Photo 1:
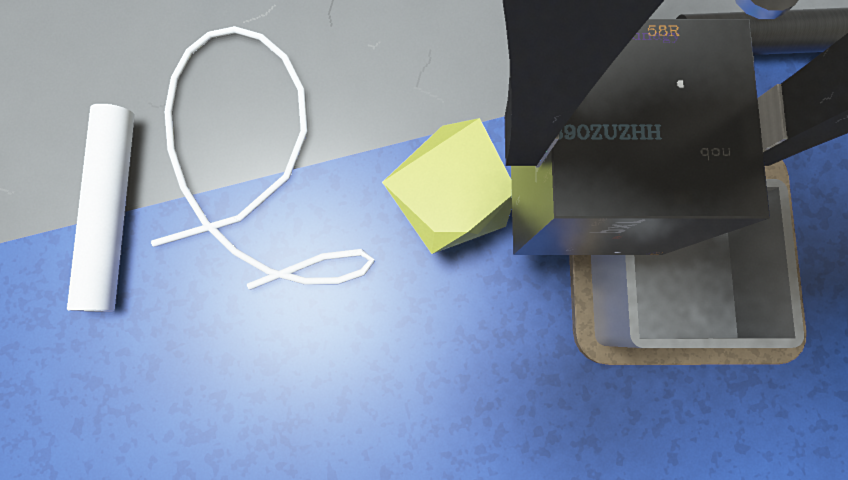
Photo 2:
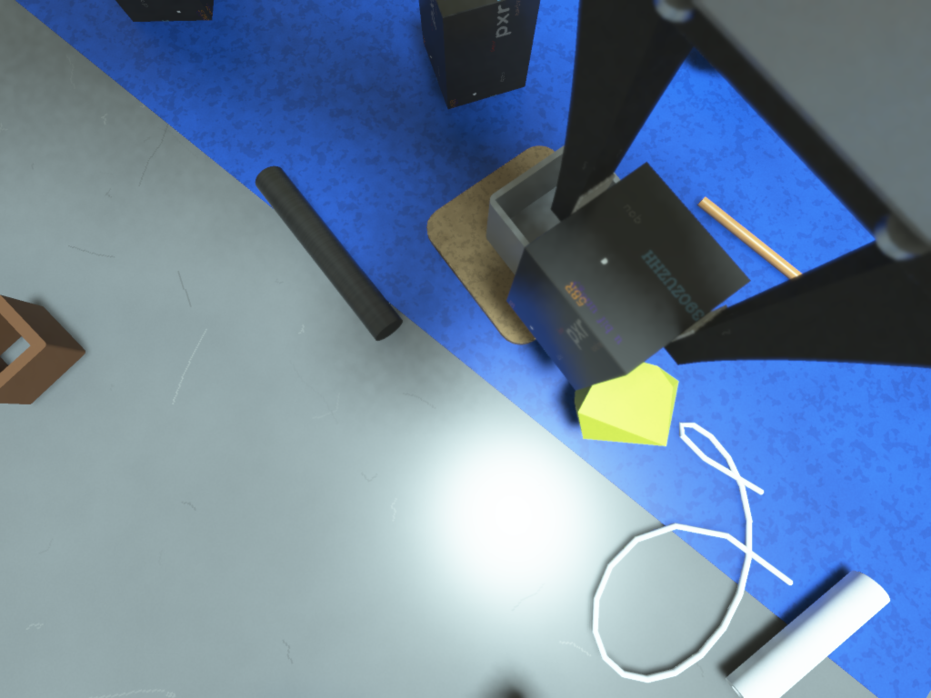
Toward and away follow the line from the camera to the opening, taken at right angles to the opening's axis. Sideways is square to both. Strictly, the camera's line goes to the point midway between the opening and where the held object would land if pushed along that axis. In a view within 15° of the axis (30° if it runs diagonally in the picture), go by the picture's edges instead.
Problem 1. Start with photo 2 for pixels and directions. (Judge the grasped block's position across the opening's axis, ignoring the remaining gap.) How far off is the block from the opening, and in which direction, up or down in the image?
39.8 mm down

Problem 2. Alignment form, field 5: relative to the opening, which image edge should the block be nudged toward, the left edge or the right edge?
Left edge

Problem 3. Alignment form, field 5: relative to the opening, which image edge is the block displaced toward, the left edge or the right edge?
Right edge

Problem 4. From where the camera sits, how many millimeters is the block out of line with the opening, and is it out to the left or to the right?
2.6 mm, to the right
